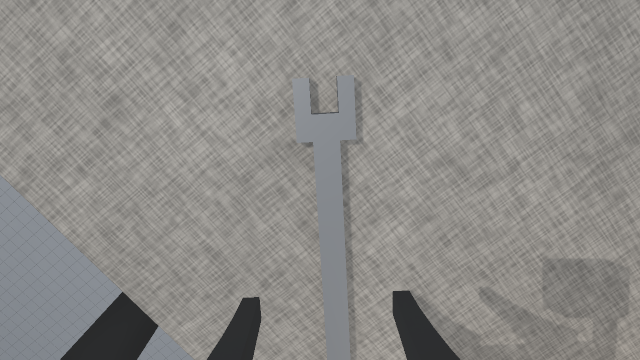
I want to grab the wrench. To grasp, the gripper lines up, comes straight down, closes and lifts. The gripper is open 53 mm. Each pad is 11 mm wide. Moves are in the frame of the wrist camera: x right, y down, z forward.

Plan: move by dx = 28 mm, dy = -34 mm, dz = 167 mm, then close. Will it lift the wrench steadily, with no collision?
No

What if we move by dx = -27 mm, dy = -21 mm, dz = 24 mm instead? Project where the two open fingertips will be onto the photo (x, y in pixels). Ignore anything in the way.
(209, 244) and (323, 239)

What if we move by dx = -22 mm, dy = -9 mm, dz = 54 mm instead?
(234, 258) and (332, 253)

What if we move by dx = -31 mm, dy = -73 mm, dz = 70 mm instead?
(226, 141) and (317, 137)

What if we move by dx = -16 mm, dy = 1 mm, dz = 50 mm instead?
(243, 279) and (344, 274)

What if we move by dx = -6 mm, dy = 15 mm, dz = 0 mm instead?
(246, 345) and (378, 339)

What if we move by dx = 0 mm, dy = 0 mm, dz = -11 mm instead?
(255, 317) and (397, 310)

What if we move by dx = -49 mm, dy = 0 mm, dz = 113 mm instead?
(214, 254) and (290, 250)

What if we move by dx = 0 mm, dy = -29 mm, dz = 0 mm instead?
(260, 234) and (392, 229)
